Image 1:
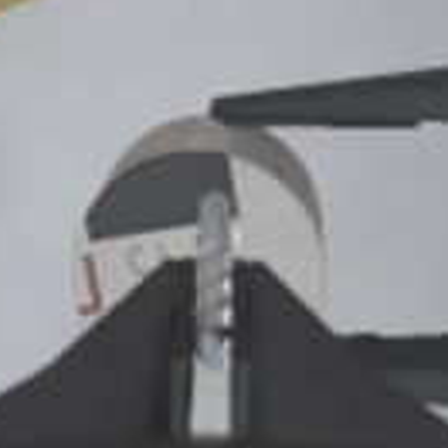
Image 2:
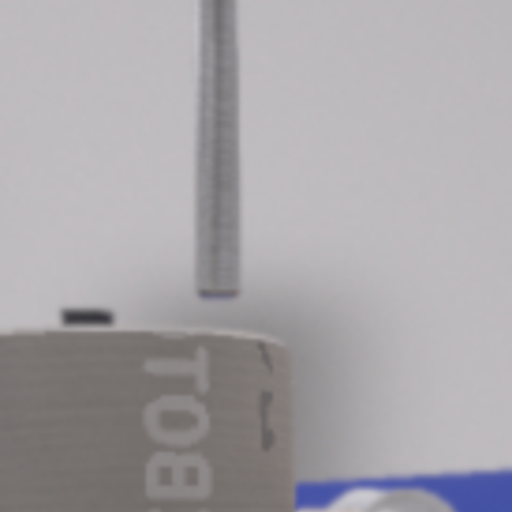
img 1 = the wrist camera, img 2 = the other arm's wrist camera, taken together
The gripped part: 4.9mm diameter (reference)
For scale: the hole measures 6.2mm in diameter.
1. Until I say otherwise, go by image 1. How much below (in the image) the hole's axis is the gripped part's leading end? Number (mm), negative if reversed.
-7.8

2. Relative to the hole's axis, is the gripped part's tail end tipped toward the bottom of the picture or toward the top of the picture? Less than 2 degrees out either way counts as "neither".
neither

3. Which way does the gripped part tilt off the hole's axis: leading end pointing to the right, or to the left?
Left
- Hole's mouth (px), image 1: (214, 244)
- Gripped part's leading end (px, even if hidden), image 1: (215, 205)
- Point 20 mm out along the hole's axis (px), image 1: (206, 279)
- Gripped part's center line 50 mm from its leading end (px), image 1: (213, 292)
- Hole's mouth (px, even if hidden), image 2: (144, 348)
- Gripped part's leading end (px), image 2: (218, 297)
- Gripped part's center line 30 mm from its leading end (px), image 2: (215, 20)
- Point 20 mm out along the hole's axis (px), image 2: (139, 161)
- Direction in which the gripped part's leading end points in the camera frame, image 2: [-0.01, 1.00, 0.04]
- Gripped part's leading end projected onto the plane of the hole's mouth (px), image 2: (219, 347)
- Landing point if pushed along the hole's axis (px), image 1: (217, 198)

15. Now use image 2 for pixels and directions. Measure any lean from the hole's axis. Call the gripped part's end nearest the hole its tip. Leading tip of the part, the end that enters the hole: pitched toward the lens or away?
Away
